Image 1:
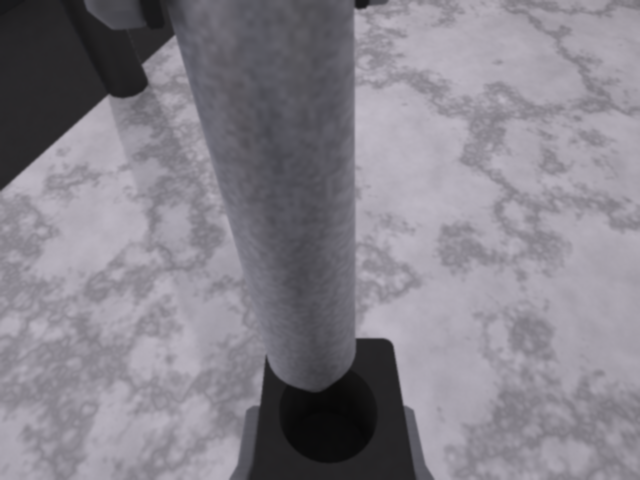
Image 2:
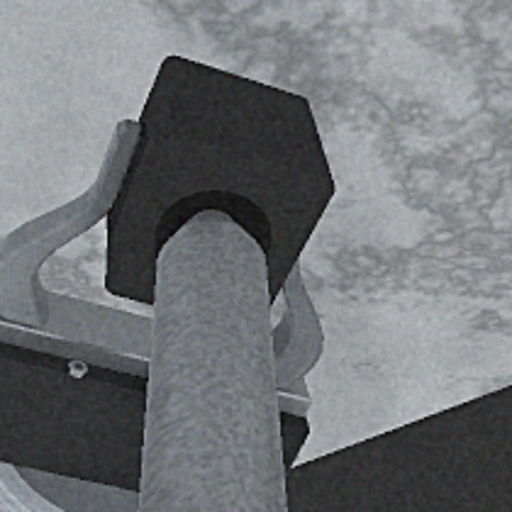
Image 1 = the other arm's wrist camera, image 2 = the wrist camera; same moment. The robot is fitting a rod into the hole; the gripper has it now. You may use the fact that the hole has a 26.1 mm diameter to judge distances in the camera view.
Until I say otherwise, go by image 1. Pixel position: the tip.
(315, 373)
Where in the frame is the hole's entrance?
(328, 408)
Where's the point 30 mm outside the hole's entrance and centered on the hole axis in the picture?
(330, 345)
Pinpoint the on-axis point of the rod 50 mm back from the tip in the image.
(295, 231)
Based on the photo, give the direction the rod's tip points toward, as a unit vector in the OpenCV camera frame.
[0.07, 0.75, 0.66]
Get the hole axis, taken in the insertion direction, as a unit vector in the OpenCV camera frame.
[0.00, 0.75, 0.66]
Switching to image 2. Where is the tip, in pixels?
(211, 230)
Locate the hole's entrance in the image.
(213, 239)
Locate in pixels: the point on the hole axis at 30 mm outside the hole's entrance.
(223, 333)
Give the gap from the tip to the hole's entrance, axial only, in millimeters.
7 mm
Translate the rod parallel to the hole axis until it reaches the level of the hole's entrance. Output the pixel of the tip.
(209, 212)
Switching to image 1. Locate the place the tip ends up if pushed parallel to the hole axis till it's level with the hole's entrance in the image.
(315, 385)
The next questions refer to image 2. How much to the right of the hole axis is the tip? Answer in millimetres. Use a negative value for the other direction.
0
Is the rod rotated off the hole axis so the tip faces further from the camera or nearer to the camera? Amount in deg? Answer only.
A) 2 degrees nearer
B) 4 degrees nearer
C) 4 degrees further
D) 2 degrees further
D
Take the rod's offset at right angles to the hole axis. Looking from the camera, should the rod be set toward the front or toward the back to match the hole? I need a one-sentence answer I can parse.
It should be set toward the back.
